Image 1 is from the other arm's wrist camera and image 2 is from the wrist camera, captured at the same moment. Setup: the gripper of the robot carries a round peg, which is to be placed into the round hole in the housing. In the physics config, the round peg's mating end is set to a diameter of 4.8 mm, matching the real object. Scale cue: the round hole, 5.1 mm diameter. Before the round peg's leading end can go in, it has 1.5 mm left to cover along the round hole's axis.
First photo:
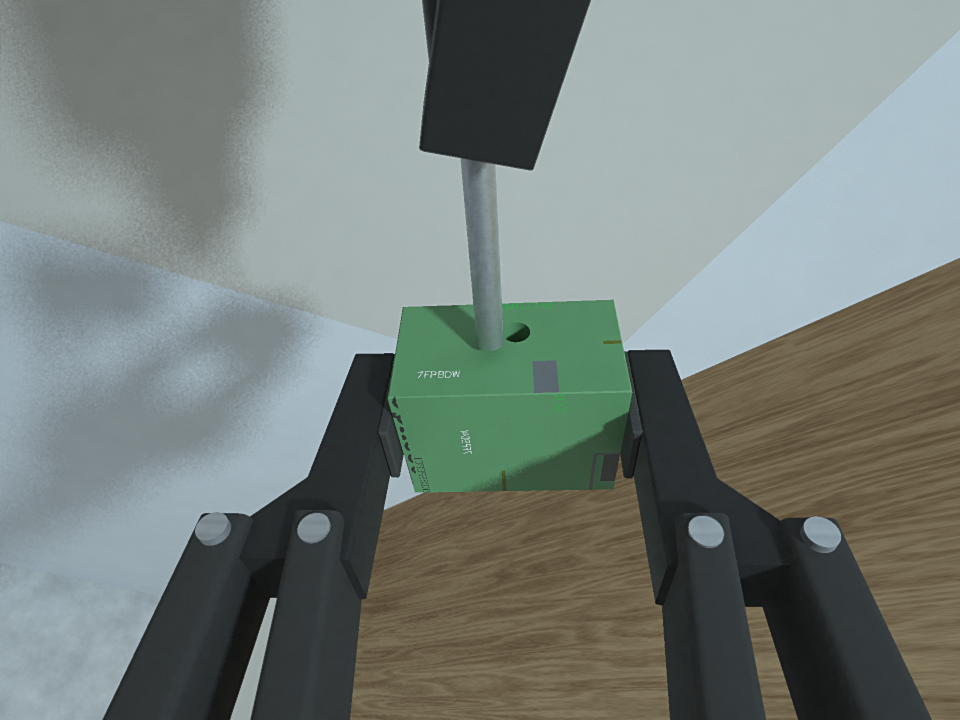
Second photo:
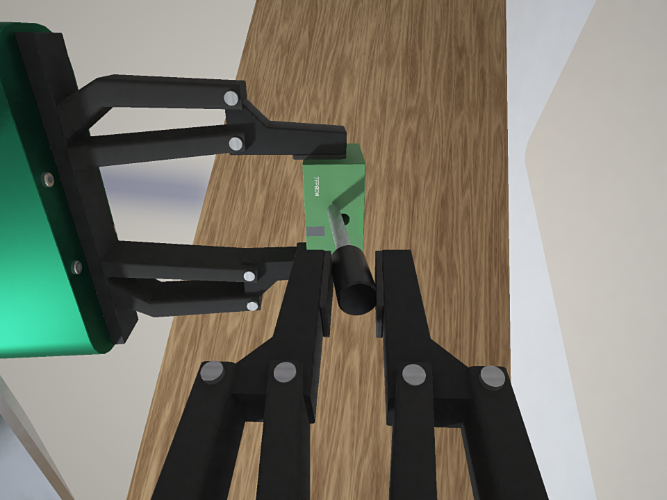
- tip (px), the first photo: x=490, y=342
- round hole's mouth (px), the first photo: x=516, y=332
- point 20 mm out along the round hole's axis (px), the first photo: x=513, y=240
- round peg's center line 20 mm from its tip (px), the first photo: x=483, y=242
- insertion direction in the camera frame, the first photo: [0.06, 0.68, 0.73]
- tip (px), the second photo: x=333, y=210
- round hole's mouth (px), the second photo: x=343, y=219
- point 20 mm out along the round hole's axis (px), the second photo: x=345, y=243
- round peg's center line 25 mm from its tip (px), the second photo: x=341, y=239
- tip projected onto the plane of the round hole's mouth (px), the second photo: x=333, y=208
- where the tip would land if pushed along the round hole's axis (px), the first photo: x=490, y=347
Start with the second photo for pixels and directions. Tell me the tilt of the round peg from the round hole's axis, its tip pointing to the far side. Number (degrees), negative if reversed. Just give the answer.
-0.4
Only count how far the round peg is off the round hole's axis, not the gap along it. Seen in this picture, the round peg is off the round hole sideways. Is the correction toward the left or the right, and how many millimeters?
Toward the right, 3.5 mm
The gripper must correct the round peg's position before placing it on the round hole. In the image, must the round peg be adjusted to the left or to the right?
To the right
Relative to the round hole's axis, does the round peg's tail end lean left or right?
right
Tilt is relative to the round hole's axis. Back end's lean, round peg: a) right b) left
a
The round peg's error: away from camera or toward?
Toward the camera.
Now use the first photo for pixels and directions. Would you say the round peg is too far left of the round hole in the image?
Yes
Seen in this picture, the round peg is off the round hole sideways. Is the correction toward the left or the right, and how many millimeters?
Toward the right, 4.7 mm
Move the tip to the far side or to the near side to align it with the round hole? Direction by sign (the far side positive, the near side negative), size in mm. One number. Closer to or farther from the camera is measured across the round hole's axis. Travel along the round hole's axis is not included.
3.6
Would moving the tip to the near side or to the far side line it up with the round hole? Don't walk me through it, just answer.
far side
